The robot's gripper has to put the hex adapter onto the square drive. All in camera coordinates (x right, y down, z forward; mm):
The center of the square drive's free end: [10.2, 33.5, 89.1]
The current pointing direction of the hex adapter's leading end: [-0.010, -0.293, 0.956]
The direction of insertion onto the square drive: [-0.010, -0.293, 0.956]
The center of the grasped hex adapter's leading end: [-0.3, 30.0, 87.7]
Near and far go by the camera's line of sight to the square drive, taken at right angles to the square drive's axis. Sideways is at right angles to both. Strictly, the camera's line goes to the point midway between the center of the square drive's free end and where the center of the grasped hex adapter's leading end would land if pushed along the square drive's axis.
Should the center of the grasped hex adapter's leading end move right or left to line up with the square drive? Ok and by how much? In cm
1.01 cm right

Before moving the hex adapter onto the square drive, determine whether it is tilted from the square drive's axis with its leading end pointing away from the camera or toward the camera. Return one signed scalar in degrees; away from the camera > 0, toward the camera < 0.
0

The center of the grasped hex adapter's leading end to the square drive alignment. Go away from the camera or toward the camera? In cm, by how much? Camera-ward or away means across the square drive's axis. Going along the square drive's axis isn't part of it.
0.48 cm away
